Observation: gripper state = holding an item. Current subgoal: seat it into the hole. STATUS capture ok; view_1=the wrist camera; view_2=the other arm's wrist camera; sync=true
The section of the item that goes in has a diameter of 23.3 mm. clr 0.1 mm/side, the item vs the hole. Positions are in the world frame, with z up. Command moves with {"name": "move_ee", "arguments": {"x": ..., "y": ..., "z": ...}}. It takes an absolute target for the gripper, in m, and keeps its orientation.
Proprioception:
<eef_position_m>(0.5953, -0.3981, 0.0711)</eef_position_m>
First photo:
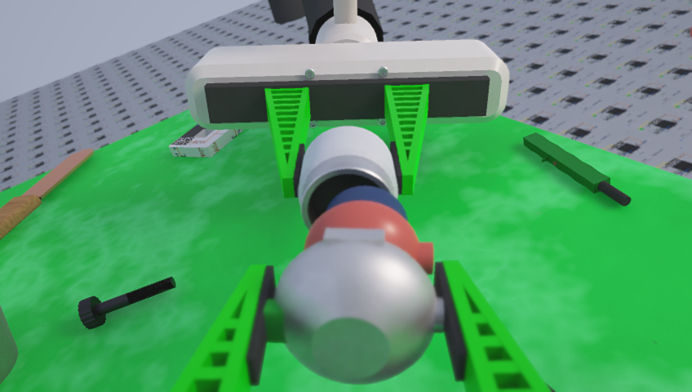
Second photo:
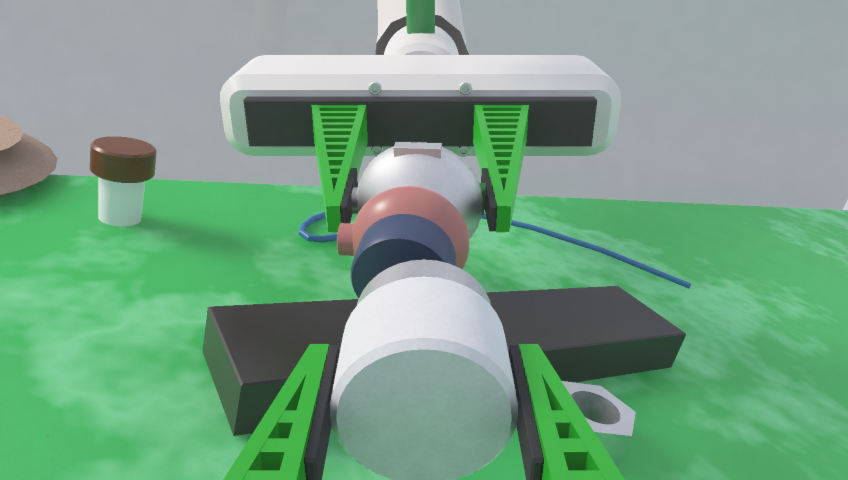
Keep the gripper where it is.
{"name": "move_ee", "arguments": {"x": 0.5953, "y": -0.3981, "z": 0.0711}}
